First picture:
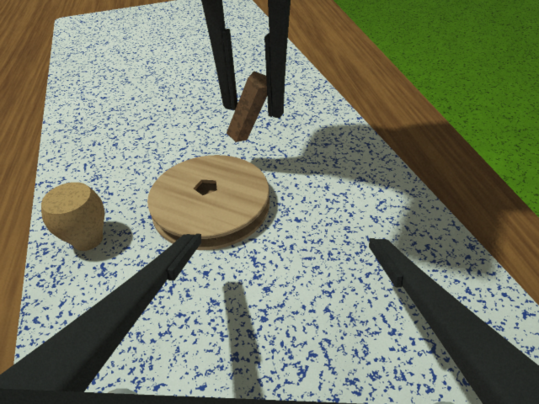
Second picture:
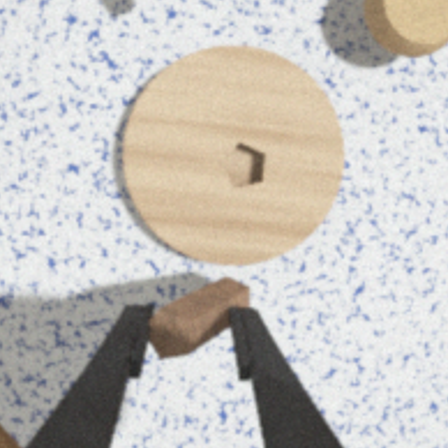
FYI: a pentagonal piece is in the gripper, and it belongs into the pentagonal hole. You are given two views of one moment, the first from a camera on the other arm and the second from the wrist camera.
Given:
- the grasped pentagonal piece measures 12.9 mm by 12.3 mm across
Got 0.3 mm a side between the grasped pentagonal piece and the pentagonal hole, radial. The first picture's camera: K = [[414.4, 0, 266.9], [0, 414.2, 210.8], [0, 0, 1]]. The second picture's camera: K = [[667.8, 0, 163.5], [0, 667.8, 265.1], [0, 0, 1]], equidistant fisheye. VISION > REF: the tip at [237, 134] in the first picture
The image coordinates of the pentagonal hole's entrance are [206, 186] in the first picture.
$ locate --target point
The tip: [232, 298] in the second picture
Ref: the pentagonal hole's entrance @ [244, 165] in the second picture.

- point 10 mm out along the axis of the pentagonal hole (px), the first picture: [203, 172]
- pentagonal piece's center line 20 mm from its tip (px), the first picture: [247, 109]
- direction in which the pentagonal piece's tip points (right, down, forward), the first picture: [-0.34, 0.54, 0.77]
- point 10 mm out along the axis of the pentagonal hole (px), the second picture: [247, 168]
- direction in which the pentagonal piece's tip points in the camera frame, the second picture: [0.46, -0.17, 0.87]
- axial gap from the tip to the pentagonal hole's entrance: 11.2 mm
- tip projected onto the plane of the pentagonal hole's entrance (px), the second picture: [230, 288]
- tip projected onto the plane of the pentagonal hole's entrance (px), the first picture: [238, 149]

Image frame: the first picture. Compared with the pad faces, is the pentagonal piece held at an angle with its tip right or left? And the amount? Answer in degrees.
24.7° left

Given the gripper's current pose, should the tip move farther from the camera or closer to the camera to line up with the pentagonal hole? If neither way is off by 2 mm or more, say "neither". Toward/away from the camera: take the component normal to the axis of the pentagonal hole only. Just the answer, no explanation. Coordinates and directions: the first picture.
closer

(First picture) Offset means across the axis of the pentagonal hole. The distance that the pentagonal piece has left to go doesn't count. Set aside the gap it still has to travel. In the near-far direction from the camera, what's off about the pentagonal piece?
It's too far from the camera.

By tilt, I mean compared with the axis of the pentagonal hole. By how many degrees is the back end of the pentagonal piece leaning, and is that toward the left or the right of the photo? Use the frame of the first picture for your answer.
20.5°, toward the right.

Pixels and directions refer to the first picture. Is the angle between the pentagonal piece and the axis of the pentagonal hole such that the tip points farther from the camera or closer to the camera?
farther

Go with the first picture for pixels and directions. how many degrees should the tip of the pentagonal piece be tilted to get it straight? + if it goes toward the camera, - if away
+14.0°
